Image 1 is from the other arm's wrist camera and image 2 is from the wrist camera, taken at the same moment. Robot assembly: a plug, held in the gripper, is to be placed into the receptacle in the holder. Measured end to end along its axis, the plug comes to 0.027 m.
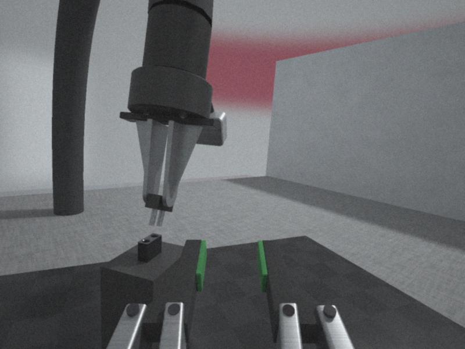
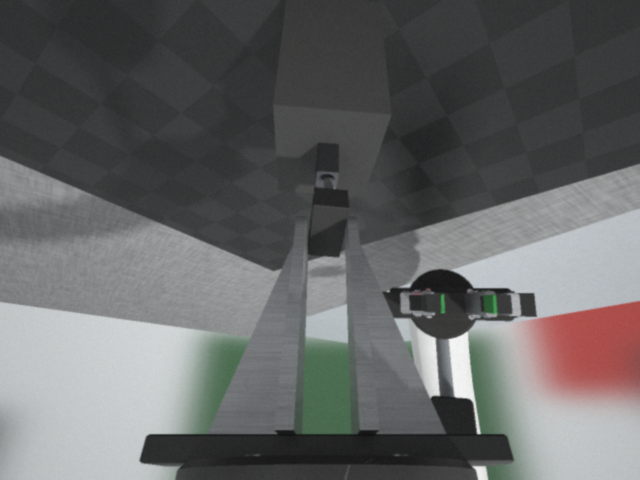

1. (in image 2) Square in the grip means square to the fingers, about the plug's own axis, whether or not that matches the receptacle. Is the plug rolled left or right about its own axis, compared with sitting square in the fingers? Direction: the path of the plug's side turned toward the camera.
Right
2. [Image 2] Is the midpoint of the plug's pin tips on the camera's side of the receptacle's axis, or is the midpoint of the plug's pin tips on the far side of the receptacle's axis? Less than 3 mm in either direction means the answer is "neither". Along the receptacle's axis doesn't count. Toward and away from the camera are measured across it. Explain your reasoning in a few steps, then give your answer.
Image 2: leading end at [326, 194], receptacle at [325, 186]
Image 1: leading end at [155, 225], receptacle at [150, 238]
Let g be the gap along the axis, d the offset away from image 2's camera, and s the offset to the right in image 2
s ≈ 0.5 mm
In image 2 it looks 3.3 mm out along the axis: 0.81 g + 0.58 d = 3.3
In image 1 it looks 10.6 mm out along the axis: 0.92 g - 0.34 d - 0.2 s = 10.6
Solving: g = 9.1 mm, d = -7.0 mm
Answer: Camera's side
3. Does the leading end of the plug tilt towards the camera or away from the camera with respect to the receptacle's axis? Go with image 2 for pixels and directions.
Away
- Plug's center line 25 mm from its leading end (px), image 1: [161, 198]
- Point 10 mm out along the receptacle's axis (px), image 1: [150, 227]
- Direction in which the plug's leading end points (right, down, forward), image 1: [-0.17, 0.96, -0.21]
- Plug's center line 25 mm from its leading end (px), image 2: [327, 230]
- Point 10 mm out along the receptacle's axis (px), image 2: [325, 204]
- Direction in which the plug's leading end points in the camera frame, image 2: [-0.01, -0.65, 0.76]
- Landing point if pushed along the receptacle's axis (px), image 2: [327, 177]
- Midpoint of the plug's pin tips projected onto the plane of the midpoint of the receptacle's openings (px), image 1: [155, 235]
